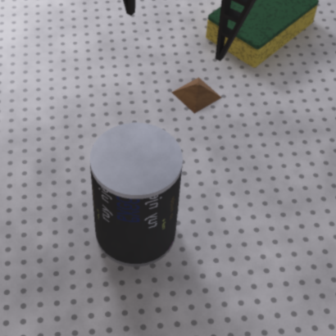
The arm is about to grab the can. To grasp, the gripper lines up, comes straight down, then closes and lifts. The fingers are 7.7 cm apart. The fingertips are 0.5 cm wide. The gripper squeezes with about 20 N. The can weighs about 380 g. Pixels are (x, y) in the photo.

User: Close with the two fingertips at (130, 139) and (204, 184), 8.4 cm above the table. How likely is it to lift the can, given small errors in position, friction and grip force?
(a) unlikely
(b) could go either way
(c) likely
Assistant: a
